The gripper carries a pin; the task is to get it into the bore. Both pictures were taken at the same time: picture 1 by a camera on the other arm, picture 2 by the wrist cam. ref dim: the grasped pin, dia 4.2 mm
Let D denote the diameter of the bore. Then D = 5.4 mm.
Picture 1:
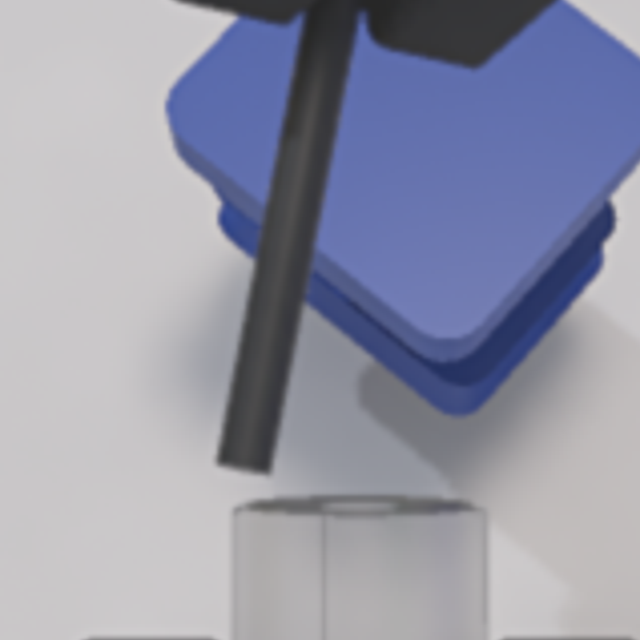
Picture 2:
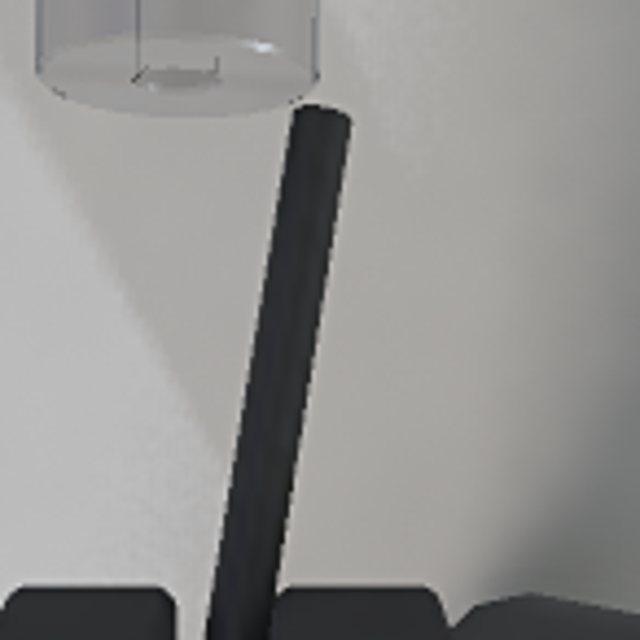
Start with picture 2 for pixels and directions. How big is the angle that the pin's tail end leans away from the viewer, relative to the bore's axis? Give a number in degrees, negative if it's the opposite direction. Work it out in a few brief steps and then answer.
If it were straight, the pin would be seen about 75° from end-on
It's seen about 68° from end-on
Its tail end leans 75 - 68 = 7° toward the viewer, so its tip points away from the viewer
Final answer: -7
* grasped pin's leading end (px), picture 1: (242, 470)
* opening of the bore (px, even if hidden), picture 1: (360, 506)
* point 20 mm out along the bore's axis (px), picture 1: (360, 244)
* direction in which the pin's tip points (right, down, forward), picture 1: [-0.19, 0.98, -0.05]
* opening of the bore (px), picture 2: (177, 81)
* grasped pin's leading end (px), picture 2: (322, 117)
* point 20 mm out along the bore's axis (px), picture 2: (174, 370)
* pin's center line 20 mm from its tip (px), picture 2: (276, 395)
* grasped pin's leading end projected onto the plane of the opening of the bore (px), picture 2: (322, 86)
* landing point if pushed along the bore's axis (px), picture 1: (242, 500)
